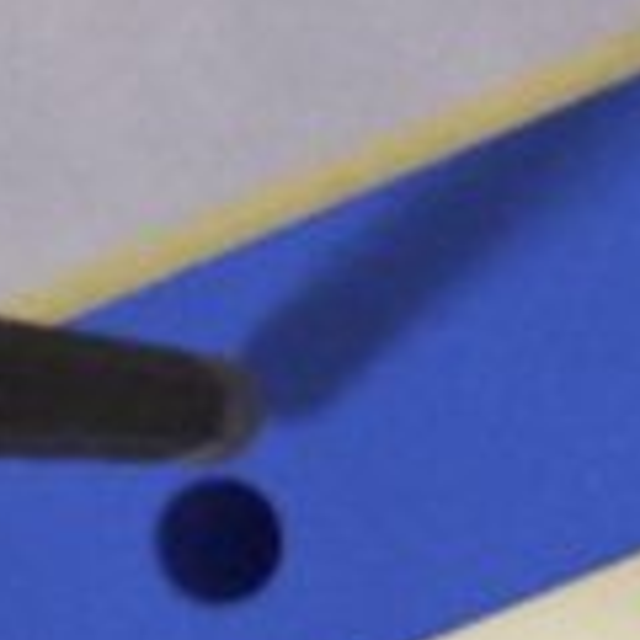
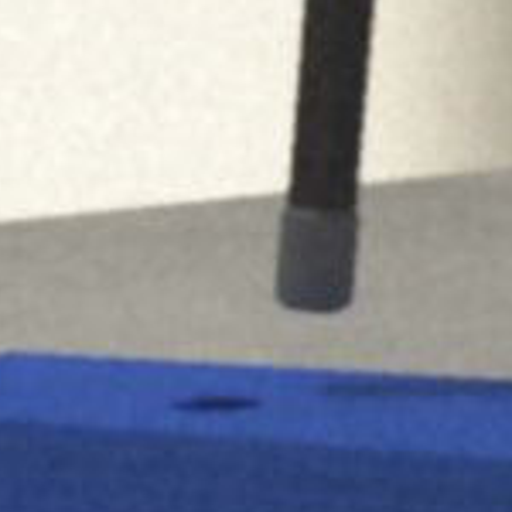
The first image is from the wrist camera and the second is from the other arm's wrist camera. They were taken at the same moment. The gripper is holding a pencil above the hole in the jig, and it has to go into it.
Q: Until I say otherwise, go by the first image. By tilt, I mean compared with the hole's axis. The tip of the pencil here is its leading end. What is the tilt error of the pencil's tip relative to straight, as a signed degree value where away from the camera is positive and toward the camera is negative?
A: +7°

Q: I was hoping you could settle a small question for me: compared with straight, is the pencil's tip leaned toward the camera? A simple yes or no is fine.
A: No

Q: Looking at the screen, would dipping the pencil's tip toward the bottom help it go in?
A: No

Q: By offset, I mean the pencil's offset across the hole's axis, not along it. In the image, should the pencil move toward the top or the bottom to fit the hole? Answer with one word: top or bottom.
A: bottom

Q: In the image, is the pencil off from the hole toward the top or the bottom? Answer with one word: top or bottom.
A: top

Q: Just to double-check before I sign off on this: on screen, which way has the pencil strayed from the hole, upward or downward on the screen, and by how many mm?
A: Upward, 11 mm

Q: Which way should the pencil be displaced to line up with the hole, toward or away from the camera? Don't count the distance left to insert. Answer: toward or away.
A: away

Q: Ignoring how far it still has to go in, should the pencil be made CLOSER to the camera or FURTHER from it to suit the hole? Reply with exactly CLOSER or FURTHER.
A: FURTHER
